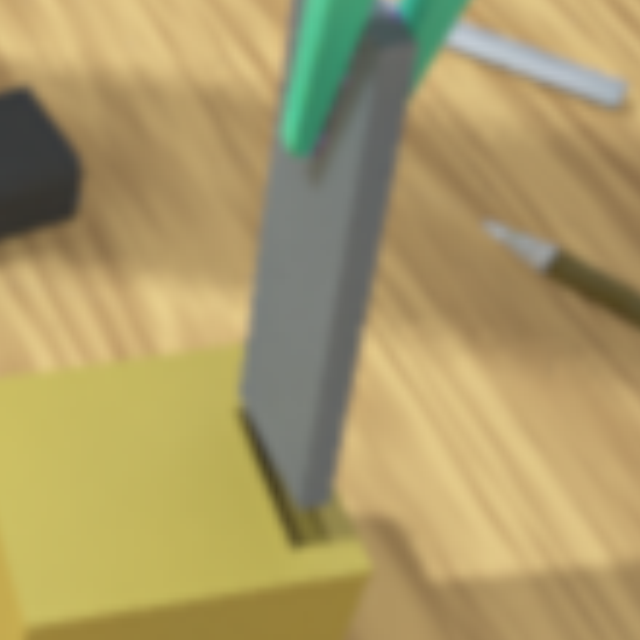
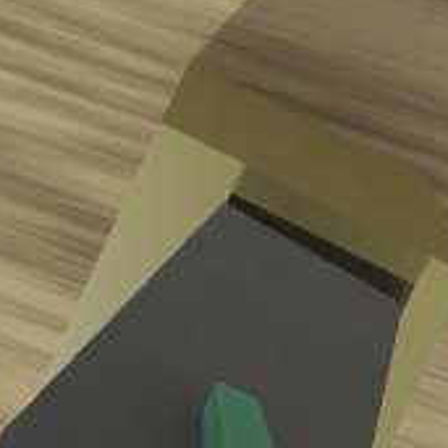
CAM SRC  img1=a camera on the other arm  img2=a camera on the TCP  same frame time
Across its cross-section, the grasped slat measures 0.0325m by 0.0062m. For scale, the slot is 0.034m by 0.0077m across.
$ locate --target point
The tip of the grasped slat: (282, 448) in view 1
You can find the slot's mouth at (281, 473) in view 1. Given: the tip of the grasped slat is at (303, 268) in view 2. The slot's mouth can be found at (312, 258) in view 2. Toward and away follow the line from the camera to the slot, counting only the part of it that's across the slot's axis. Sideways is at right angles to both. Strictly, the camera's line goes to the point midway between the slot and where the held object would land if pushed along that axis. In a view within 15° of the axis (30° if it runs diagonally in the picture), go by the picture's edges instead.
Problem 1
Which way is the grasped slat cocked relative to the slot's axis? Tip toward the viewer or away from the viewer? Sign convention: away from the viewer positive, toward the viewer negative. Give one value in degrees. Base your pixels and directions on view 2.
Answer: 4

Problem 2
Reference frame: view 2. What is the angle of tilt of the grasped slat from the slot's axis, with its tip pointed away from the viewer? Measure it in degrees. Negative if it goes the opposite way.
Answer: 4

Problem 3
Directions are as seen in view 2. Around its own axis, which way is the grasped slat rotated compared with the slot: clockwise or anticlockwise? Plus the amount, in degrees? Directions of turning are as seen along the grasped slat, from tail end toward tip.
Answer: 0°

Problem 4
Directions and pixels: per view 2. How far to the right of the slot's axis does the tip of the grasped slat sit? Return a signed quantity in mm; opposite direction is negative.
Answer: -1.6

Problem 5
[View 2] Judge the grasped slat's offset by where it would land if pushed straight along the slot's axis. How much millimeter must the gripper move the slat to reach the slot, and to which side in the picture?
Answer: 1.6 mm to the right

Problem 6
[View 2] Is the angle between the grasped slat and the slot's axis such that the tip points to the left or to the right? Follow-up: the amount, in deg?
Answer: Right, 9°
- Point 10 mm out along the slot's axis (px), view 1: (290, 441)
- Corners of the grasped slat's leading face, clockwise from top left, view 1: (238, 395), (268, 390), (330, 504), (298, 509)
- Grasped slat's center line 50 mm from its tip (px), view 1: (318, 230)
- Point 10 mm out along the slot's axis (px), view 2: (313, 281)
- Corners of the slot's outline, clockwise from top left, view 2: (230, 192), (415, 284), (396, 326), (212, 233)
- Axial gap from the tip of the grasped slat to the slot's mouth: 5.9 mm
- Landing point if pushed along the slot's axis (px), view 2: (303, 255)
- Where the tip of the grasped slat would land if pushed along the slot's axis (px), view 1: (277, 466)

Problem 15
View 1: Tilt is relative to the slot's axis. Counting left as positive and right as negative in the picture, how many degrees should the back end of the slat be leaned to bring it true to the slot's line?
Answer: -6°

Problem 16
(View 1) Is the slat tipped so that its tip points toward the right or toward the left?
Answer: Its tip points toward the right.

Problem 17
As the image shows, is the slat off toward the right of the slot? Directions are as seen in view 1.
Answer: No

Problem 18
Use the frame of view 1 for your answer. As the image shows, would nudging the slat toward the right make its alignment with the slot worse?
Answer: No
